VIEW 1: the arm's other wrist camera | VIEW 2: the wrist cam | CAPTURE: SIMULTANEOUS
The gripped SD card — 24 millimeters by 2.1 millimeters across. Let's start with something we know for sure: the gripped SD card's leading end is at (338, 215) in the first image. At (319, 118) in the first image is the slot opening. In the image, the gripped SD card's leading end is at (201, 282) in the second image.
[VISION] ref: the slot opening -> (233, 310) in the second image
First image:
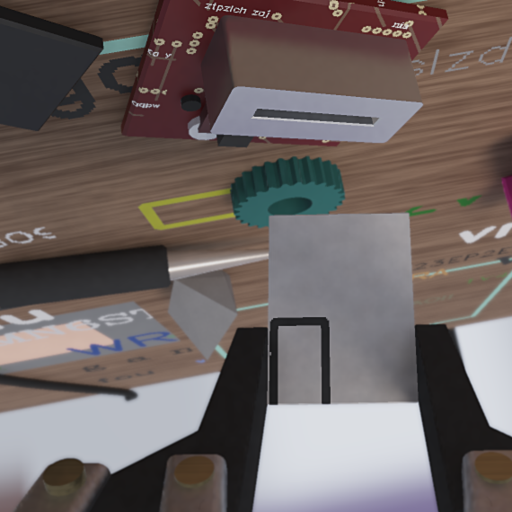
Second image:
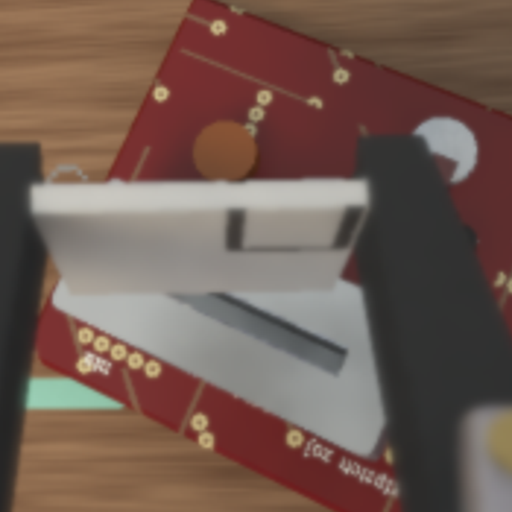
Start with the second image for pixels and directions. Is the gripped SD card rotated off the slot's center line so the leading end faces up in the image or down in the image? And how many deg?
1.9° down
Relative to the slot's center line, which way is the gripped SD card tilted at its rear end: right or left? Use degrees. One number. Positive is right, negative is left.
9.9
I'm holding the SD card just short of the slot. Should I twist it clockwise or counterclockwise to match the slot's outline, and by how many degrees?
Clockwise, 26.7 degrees.
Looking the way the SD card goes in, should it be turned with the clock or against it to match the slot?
With it
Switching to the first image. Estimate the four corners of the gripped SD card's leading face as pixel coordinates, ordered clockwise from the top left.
(269, 215), (409, 212), (407, 216), (270, 219)
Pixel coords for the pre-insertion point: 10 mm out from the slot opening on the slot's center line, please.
(329, 167)
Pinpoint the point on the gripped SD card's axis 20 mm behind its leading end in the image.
(341, 330)
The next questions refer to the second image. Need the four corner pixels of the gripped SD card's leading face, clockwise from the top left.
(70, 272), (331, 268), (332, 291), (70, 295)
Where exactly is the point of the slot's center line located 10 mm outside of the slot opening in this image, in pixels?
(217, 296)
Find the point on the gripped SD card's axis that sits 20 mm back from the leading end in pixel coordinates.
(200, 233)
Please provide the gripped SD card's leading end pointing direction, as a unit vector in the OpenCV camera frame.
[0.03, 0.38, 0.93]
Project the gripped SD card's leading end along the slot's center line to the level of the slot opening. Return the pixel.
(233, 311)
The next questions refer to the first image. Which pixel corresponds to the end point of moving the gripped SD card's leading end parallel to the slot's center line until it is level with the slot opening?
(318, 118)
